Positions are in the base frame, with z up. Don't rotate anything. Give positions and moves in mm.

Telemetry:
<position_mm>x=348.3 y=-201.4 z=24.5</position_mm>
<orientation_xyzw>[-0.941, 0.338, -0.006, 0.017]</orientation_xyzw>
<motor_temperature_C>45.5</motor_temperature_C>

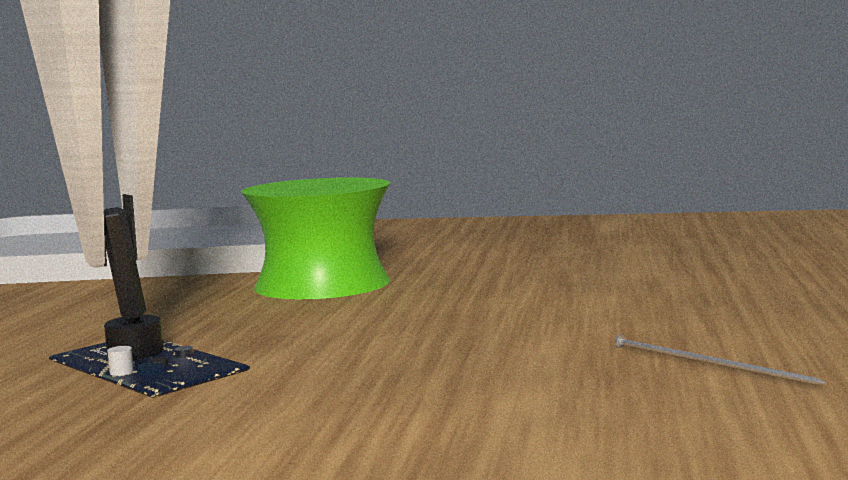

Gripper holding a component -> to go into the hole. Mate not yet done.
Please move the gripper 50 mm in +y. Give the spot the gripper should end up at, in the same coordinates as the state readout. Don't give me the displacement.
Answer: x=348.3 y=-151.4 z=24.5
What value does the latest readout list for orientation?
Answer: [-0.941, 0.338, -0.006, 0.017]
